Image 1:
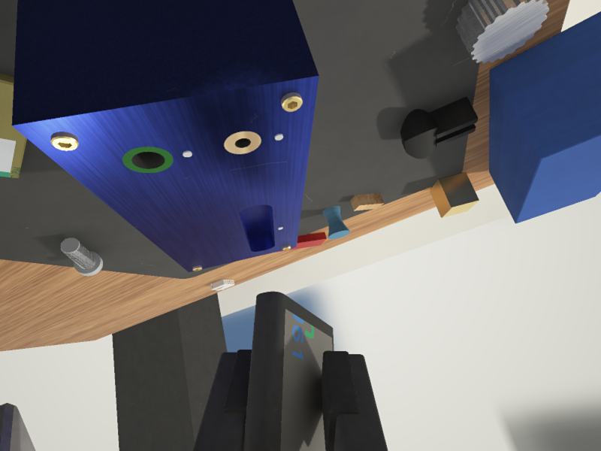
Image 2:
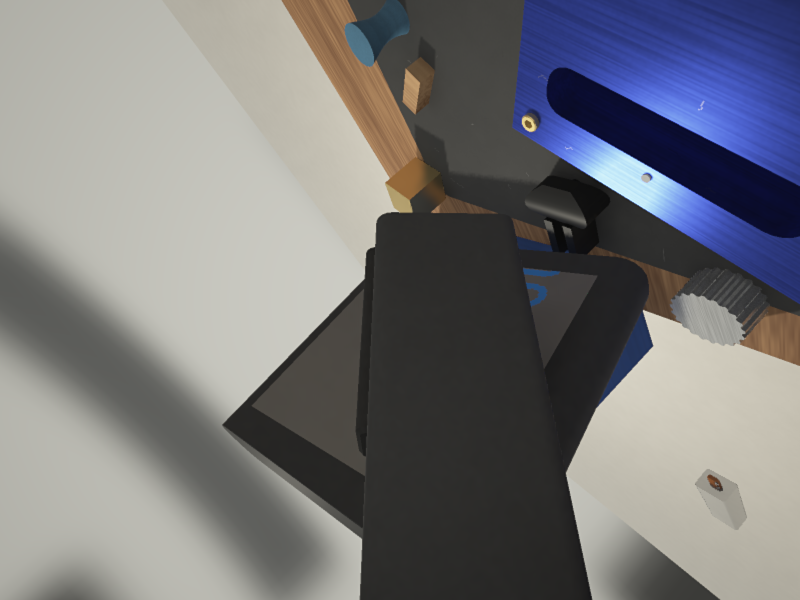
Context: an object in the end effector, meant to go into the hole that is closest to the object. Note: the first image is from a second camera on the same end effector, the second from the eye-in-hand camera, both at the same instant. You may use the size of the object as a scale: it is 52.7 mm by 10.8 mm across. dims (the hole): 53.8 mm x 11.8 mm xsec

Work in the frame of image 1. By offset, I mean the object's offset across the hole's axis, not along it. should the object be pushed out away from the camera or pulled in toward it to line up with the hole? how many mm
pulled in toward the camera, 7.6 mm

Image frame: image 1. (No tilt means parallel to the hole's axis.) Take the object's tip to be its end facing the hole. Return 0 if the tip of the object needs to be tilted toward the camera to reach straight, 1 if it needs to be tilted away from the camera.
0

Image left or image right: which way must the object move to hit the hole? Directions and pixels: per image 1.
Image left

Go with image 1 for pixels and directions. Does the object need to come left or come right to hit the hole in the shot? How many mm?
Left, 7.9 mm

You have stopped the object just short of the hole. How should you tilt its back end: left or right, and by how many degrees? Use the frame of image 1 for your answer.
Right, 15°

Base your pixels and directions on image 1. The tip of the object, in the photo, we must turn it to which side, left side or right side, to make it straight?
left

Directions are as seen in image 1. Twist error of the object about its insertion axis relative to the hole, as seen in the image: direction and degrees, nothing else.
counterclockwise 28°

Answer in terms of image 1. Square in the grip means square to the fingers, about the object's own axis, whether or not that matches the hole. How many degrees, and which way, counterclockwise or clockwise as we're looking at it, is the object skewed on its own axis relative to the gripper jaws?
28 degrees counterclockwise

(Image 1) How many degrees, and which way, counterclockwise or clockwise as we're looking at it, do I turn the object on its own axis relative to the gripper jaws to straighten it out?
28 degrees clockwise

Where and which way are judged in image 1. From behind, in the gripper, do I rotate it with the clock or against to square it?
with
